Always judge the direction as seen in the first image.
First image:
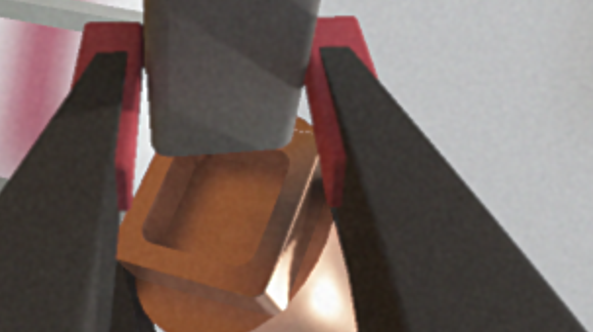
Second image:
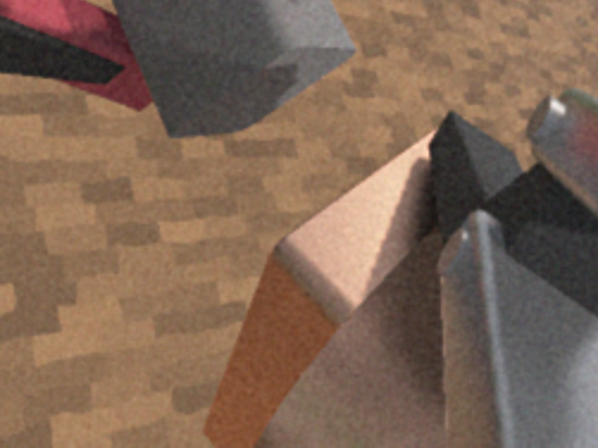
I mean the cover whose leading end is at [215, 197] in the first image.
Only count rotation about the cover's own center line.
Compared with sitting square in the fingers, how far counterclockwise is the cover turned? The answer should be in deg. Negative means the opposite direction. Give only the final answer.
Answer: -29

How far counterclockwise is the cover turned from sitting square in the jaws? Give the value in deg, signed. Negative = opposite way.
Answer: -29

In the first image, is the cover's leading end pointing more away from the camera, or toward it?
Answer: Toward
